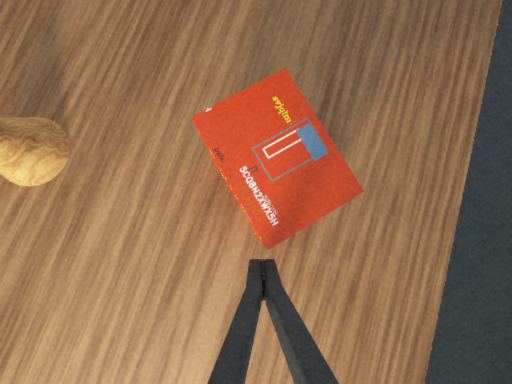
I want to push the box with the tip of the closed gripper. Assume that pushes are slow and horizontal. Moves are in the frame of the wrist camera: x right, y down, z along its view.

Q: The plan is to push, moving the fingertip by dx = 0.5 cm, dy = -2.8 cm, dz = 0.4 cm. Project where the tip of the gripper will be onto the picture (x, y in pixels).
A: (269, 224)

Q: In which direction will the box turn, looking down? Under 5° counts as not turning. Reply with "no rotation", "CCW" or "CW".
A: no rotation
